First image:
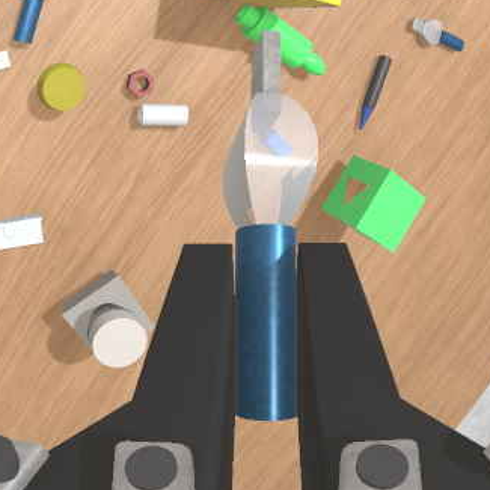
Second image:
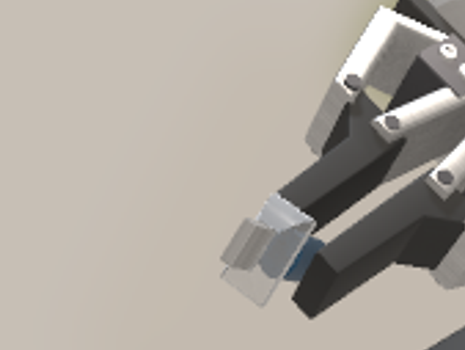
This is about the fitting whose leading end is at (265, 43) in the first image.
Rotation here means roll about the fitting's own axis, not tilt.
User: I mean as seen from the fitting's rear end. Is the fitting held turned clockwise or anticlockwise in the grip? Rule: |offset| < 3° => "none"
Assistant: Clockwise
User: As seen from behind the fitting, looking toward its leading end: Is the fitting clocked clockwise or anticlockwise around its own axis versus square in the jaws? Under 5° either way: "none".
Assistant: Clockwise
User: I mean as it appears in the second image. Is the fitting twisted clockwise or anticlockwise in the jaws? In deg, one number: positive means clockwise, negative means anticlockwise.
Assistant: -12
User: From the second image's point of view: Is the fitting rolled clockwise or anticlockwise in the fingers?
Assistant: Anticlockwise
